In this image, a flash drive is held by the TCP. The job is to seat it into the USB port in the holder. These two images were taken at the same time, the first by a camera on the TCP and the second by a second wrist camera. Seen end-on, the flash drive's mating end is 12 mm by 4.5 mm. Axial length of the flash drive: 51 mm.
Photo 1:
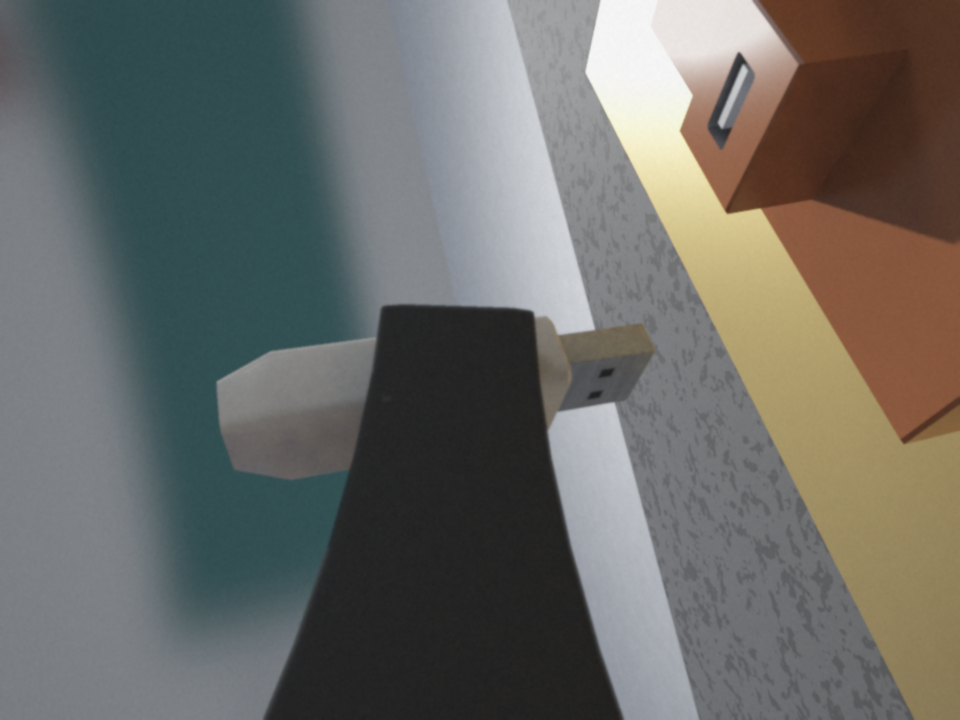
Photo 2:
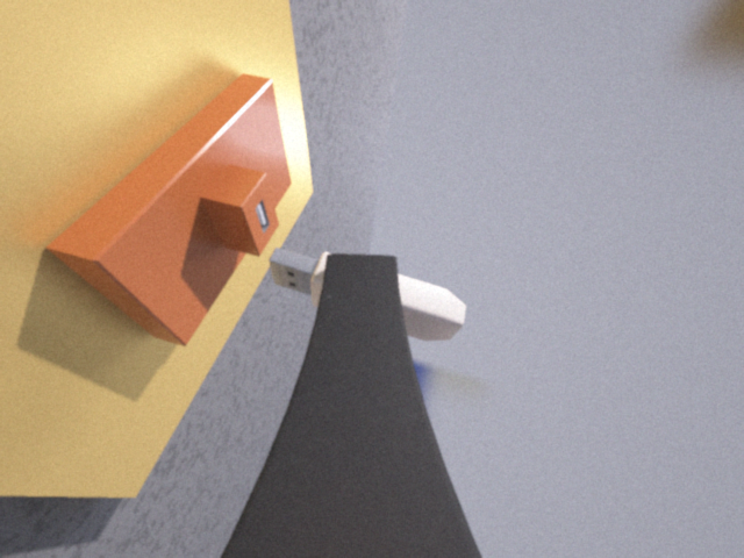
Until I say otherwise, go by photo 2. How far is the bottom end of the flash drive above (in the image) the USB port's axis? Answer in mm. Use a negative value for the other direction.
-14

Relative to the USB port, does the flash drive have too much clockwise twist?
No.

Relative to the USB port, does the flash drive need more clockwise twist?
Yes.

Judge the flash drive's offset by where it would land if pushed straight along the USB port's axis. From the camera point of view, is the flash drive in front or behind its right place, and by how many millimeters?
In front, 29 mm

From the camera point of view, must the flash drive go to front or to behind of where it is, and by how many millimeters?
To behind, 29 mm

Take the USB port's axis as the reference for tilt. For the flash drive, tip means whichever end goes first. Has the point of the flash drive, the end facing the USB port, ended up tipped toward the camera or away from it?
Toward the camera

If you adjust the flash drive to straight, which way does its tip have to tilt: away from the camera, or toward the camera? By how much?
Away from the camera, 4 degrees
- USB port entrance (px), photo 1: x=729, y=102
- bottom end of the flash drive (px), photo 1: x=635, y=363
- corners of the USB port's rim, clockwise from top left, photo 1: x=738, y=48, x=756, y=75, x=721, y=152, x=706, y=126
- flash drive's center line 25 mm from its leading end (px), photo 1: x=447, y=392
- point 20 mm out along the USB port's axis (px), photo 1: x=591, y=122
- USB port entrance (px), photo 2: x=263, y=216
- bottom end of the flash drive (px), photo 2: x=274, y=266
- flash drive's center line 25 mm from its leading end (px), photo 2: x=364, y=294
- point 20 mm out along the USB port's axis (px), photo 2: x=315, y=229
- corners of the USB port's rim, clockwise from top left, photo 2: x=262, y=198, x=269, y=224, x=263, y=234, x=255, y=208
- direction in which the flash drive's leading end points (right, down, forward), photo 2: [-0.95, -0.30, 0.03]
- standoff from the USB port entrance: 21 mm
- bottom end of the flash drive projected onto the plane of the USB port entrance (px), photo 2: x=204, y=247
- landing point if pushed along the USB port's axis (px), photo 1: x=778, y=333

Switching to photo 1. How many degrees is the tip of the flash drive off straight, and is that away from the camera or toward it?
4°, away from the camera
